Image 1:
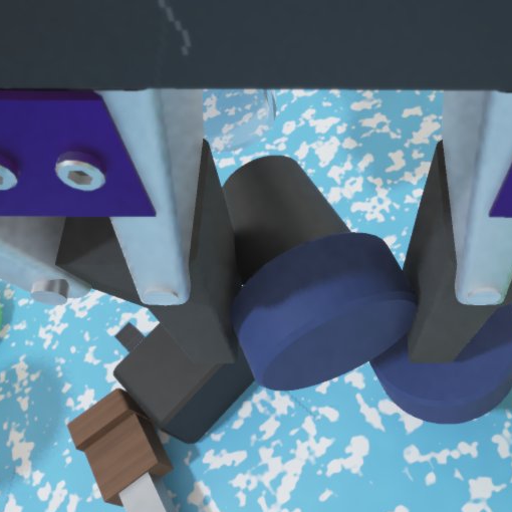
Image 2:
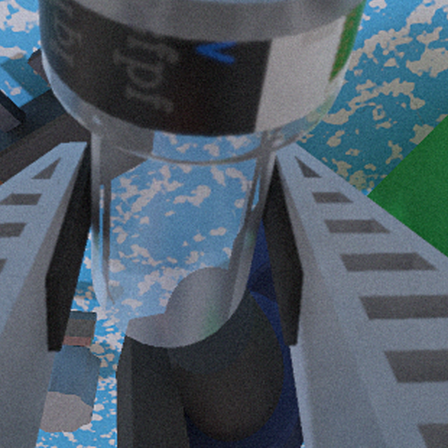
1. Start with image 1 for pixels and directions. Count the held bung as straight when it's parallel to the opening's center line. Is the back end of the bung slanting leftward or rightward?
It slants rightward.

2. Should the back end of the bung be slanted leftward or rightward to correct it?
It should be slanted leftward.

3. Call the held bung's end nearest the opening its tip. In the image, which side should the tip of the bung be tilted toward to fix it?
Right

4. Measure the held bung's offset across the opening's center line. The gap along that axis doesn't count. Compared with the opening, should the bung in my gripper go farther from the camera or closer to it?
It should go farther from the camera.

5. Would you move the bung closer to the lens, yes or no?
No

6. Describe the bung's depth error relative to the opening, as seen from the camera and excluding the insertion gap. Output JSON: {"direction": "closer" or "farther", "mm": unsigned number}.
{"direction": "closer", "mm": 1}

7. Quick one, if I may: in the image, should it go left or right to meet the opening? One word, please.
left

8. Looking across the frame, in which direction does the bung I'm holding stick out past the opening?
To the right.

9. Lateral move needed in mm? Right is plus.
-9 mm

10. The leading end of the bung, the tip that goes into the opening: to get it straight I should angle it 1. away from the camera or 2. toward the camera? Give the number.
2
